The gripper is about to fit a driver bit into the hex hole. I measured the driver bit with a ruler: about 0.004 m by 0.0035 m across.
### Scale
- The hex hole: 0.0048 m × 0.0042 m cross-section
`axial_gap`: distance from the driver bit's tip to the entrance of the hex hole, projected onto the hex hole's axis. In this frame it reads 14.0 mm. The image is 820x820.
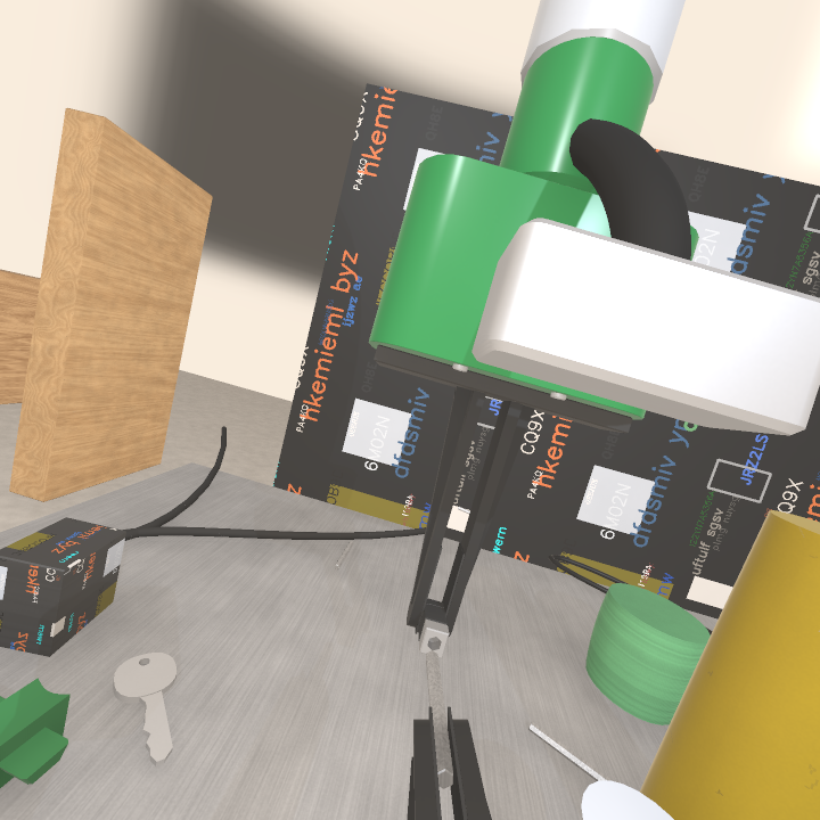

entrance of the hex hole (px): (434, 643)
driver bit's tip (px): (431, 656)
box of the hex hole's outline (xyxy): [427, 636, 441, 650]
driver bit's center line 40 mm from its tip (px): (444, 779)
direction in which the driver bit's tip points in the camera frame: [-0.01, 0.02, 1.00]
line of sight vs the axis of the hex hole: 29°
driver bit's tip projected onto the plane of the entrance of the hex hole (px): (429, 631)
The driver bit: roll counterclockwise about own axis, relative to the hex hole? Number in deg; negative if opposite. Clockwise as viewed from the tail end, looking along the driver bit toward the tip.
13
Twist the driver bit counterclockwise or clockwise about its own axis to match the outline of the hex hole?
clockwise
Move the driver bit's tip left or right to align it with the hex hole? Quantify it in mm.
right, 1 mm
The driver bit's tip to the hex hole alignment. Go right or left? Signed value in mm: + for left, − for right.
-1
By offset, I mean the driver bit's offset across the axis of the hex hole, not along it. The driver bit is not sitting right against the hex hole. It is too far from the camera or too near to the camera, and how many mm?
Too near to the camera, by 4 mm.
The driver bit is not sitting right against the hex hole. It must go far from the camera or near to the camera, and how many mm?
Far from the camera, by 4 mm.
